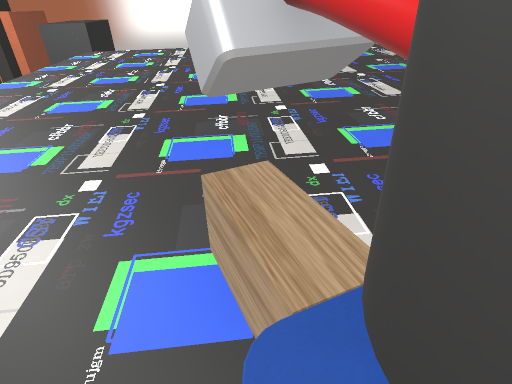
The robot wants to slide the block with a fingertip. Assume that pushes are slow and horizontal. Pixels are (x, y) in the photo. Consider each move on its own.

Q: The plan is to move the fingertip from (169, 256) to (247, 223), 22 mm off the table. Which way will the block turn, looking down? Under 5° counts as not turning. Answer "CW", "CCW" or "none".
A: CW

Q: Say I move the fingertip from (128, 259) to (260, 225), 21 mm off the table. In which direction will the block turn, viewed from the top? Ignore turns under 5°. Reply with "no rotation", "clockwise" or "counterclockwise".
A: clockwise

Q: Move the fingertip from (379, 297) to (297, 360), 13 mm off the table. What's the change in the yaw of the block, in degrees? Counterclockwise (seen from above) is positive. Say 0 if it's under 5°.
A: -39

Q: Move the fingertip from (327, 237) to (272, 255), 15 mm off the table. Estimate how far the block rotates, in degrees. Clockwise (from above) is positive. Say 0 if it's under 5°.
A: -20

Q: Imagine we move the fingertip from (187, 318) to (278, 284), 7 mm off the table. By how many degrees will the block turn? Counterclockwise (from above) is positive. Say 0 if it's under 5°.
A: 0

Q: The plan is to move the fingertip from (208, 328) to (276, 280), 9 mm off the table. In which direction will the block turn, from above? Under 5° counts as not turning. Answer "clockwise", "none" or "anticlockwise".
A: none

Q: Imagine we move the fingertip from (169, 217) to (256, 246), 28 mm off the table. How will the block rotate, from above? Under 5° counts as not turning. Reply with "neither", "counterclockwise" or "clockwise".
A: clockwise

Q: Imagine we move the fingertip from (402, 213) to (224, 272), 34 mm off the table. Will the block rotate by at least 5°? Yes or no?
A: Yes

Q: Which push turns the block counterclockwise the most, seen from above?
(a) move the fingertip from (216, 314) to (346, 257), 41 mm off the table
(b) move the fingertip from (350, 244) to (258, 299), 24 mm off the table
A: (a)
